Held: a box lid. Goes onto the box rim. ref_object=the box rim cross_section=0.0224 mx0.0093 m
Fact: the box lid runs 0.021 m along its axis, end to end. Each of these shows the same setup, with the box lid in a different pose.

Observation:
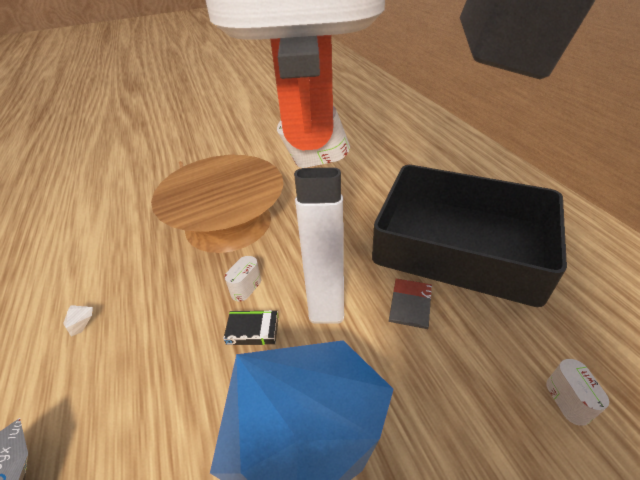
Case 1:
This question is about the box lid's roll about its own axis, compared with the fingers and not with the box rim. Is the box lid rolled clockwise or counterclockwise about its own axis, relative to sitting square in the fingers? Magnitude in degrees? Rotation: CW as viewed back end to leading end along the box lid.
Clockwise, 12°
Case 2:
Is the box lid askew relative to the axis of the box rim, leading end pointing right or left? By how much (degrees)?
Right, 18°
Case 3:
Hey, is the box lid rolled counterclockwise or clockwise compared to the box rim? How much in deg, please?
Clockwise, 6°
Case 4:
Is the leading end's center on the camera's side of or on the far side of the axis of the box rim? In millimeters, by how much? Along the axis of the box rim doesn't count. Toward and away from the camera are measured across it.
Far side, 5 mm
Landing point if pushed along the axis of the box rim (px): [322, 166]
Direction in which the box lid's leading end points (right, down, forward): [0.35, 0.56, 0.76]

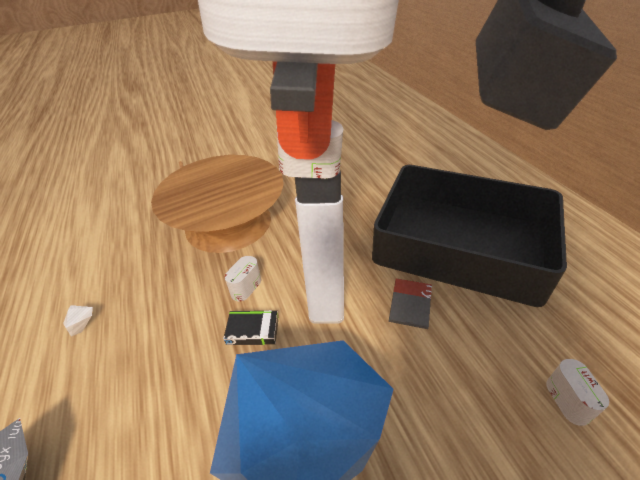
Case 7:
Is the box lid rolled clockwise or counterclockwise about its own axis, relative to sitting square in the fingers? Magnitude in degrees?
0°
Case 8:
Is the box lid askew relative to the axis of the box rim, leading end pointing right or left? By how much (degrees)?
Left, 4°
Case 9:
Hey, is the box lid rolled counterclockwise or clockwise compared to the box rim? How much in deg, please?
0°
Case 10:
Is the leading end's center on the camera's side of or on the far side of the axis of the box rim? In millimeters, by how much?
Camera's side, 5 mm
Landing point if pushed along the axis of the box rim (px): [310, 179]
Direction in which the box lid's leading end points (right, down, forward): [-0.03, 0.68, 0.73]
